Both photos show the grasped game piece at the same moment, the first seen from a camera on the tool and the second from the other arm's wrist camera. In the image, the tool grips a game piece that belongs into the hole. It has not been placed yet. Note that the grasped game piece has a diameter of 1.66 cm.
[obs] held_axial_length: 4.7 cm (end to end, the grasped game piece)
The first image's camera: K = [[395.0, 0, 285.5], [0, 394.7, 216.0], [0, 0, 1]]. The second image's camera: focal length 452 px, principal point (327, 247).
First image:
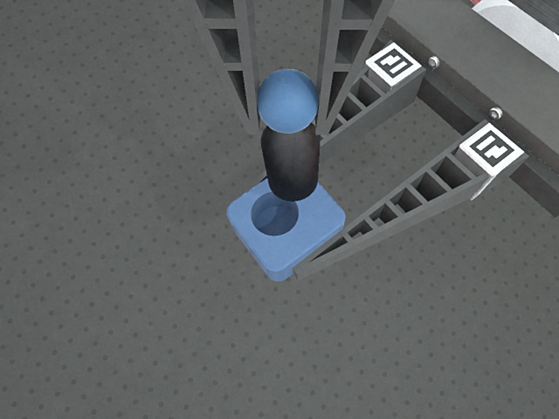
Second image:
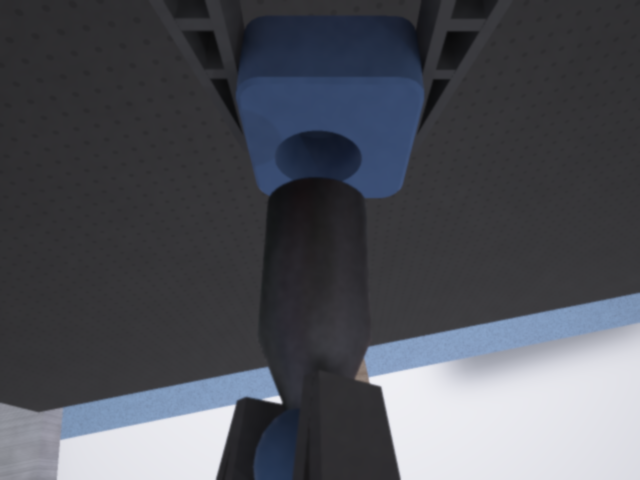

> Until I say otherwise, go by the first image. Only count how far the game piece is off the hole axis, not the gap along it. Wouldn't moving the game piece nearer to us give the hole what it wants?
Yes

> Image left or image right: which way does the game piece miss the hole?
Image right

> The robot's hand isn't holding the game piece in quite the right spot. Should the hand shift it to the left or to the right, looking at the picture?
It should shift it to the left.

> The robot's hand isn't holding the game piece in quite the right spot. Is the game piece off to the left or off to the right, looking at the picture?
It's off to the right.
